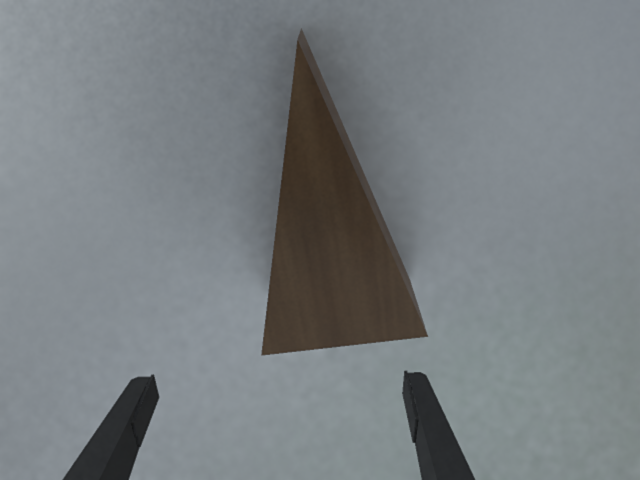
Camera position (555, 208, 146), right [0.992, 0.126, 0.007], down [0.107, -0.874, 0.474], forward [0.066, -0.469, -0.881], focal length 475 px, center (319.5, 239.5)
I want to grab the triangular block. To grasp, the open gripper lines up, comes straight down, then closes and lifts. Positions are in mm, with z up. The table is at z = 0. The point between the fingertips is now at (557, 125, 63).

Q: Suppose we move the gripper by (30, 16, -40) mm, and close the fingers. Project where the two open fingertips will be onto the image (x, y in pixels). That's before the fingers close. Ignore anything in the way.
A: (296, 253) and (490, 250)

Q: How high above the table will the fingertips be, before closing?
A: 23 mm

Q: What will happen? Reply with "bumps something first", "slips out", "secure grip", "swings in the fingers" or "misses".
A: bumps something first

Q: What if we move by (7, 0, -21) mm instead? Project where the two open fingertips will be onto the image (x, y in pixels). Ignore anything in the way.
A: (204, 331) and (414, 328)

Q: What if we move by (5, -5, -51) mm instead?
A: (216, 284) and (389, 281)
